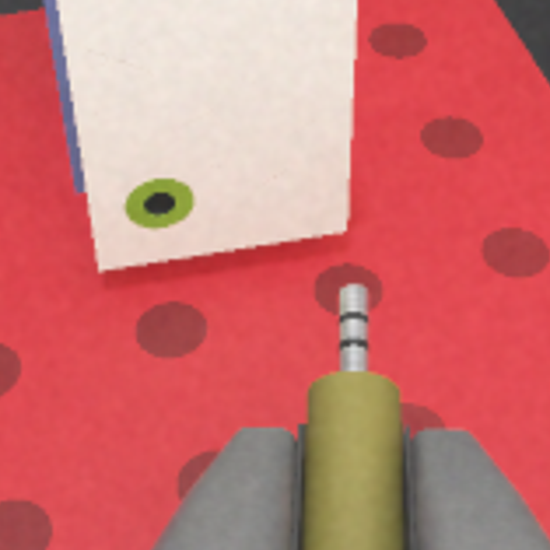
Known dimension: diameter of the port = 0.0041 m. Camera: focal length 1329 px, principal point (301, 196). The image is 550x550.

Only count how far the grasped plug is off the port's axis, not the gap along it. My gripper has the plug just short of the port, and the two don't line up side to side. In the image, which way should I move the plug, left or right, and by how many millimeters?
Left, 20 mm
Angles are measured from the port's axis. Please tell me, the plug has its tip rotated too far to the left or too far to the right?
Too far to the right.
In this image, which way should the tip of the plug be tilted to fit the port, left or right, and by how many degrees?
Left, 15 degrees
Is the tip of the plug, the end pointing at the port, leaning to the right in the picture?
Yes
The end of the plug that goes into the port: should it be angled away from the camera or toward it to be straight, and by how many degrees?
Away from the camera, 4°
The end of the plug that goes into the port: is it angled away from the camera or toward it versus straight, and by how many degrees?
Toward the camera, 4°
